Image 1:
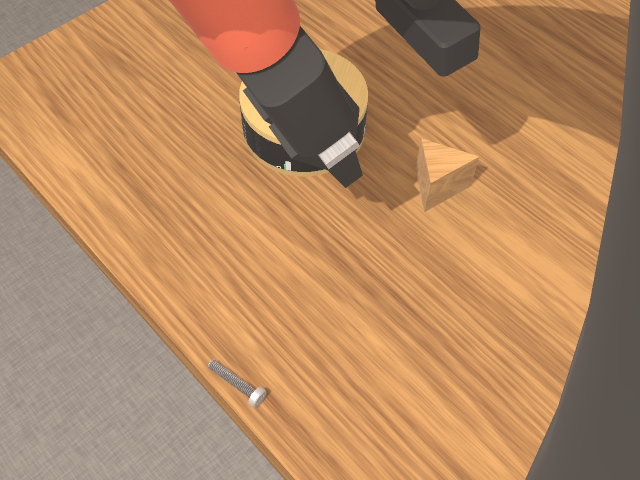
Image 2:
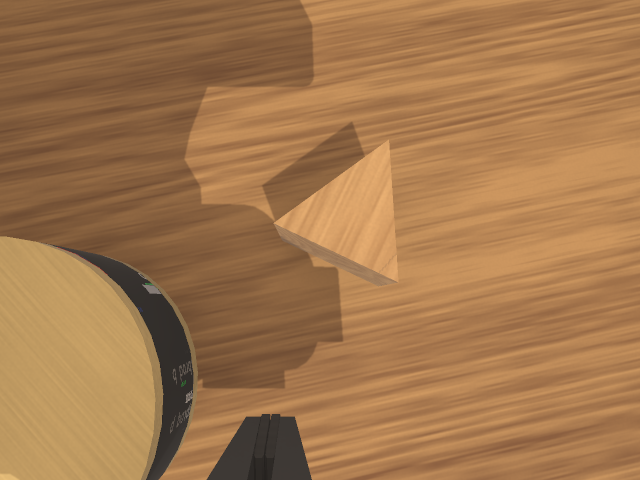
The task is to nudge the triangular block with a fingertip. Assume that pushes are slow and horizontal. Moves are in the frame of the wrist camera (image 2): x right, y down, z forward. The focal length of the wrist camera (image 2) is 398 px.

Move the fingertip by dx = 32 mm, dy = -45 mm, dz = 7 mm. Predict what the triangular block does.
It slides, and turns counterclockwise by about 35° (seen from above).

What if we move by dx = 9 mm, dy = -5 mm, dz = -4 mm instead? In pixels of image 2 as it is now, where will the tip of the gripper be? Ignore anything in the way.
(306, 422)
